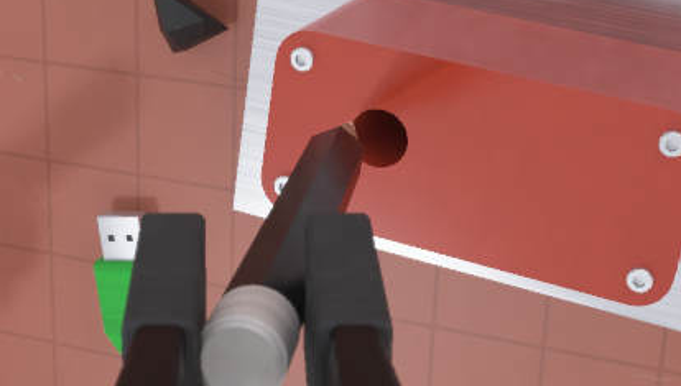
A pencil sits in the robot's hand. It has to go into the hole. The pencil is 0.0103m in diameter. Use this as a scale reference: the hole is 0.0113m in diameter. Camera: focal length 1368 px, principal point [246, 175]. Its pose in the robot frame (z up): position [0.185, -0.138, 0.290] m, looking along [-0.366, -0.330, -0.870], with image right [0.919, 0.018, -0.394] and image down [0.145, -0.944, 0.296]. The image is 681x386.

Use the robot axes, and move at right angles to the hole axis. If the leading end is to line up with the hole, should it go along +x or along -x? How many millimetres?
4.6 mm +x
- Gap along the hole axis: 2.8 mm
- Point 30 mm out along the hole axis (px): [321, 188]
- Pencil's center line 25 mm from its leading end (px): [334, 158]
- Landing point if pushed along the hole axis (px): [355, 120]
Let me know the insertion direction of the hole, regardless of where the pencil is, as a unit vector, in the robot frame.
[0.00, 0.00, -1.00]
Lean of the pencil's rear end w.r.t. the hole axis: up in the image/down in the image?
Up
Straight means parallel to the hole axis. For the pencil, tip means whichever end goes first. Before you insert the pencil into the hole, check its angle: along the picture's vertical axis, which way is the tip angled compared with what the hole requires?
Down
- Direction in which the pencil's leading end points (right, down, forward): [0.18, -0.26, 0.95]
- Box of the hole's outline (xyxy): [349, 109, 407, 167]
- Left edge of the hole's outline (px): [349, 134]
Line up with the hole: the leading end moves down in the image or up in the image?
Down
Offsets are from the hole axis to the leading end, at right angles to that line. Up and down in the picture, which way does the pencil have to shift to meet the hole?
Down
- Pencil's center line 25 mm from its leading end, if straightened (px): [301, 164]
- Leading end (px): [350, 124]
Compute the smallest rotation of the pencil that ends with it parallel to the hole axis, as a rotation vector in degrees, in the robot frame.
[3, -13, 0]
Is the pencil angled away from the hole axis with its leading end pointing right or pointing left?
Left
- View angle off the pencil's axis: 15 degrees
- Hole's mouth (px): [378, 138]
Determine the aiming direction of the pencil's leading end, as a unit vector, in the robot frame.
[-0.22, -0.06, -0.97]
